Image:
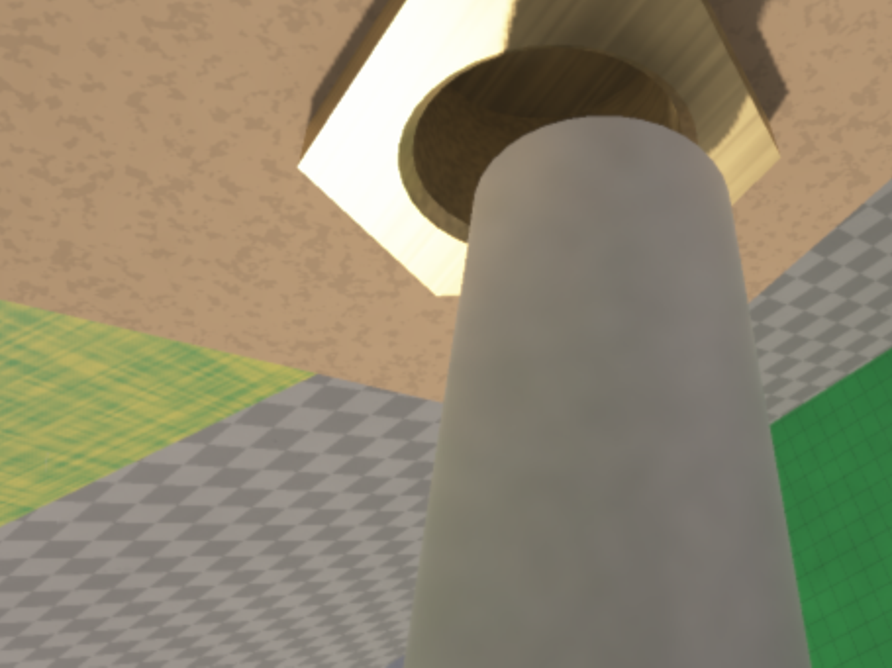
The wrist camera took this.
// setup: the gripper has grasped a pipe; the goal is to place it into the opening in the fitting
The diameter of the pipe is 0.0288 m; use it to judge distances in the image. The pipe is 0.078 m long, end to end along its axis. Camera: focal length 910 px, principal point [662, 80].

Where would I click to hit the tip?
[603, 216]
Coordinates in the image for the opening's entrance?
[551, 162]
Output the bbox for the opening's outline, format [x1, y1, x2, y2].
[412, 57, 684, 249]
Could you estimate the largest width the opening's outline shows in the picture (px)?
272 px
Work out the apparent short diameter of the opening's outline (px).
191 px
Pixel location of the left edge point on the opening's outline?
[414, 176]
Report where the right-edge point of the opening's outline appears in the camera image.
[684, 148]
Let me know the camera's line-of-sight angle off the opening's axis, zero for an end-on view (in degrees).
45.2 degrees
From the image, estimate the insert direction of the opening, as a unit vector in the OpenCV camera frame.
[-0.14, -0.64, 0.75]
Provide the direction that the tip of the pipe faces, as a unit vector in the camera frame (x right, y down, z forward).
[-0.06, -0.59, 0.80]
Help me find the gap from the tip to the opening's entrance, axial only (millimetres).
9.4 mm
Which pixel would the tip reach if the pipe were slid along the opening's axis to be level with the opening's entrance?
[595, 157]
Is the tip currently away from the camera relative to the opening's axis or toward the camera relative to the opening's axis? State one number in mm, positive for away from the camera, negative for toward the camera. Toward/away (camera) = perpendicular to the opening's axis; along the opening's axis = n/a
0.0
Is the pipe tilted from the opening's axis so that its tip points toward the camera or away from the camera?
Away
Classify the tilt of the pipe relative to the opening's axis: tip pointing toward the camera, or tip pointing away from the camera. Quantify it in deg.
Away, 4.2 degrees
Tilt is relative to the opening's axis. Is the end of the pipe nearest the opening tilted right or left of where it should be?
right
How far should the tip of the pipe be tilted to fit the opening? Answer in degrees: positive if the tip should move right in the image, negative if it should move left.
-4.6°
